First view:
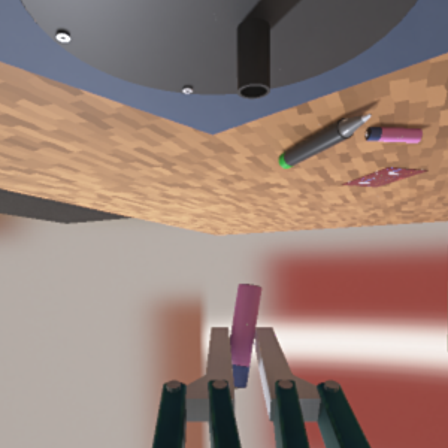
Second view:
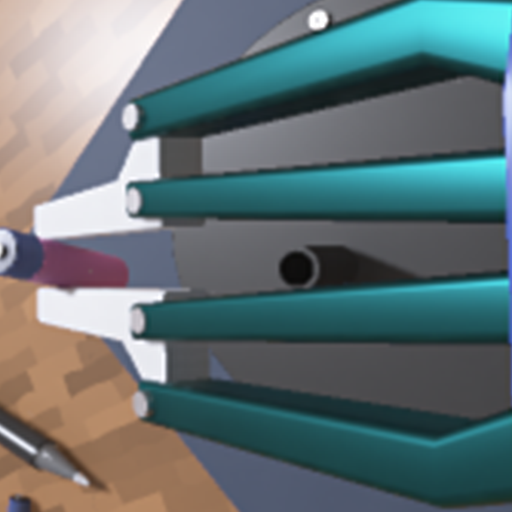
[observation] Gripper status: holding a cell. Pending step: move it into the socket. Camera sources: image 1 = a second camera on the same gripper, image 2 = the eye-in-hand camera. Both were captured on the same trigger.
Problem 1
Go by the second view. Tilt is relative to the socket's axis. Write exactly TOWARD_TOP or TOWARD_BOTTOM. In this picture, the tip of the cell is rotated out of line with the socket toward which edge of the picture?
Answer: TOWARD_BOTTOM
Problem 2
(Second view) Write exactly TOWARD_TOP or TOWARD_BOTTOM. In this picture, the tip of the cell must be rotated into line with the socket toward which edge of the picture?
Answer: TOWARD_TOP
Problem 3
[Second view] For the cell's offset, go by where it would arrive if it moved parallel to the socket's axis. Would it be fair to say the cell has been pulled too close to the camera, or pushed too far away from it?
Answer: pushed
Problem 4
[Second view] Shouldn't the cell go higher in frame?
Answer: No
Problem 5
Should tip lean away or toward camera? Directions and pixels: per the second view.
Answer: toward
